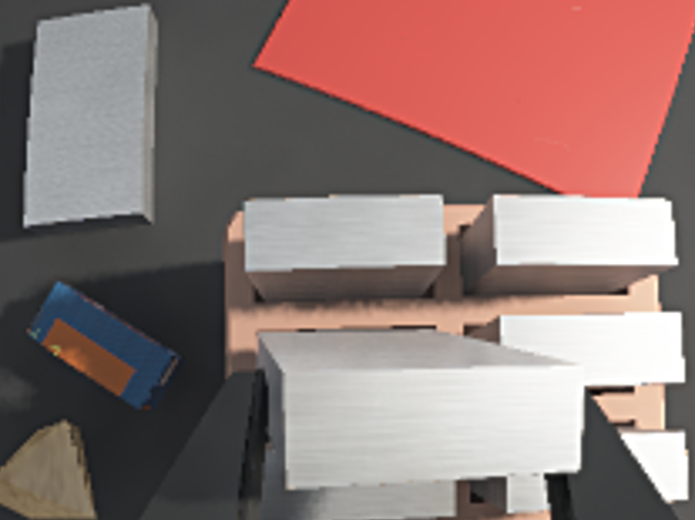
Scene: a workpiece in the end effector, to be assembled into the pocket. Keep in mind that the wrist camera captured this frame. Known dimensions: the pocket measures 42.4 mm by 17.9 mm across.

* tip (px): (347, 363)
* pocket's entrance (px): (346, 366)
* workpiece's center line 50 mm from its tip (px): (400, 398)
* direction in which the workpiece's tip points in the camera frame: [-0.23, -0.16, 0.96]
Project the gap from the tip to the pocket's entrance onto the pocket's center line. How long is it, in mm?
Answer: Unclear when looking along the axis: probably 3 to 22 mm. A side view would help.
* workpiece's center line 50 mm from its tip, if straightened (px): (350, 343)
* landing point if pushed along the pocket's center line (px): (346, 366)
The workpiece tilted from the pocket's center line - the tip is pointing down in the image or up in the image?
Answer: up
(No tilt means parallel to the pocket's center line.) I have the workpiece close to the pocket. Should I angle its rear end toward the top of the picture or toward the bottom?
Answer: Top
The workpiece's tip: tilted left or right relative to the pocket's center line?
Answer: left
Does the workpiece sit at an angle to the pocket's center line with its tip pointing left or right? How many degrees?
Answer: left, 9 deg
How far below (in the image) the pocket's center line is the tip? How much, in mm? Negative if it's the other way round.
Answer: 0
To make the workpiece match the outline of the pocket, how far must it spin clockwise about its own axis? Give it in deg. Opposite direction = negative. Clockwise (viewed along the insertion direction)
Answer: -1
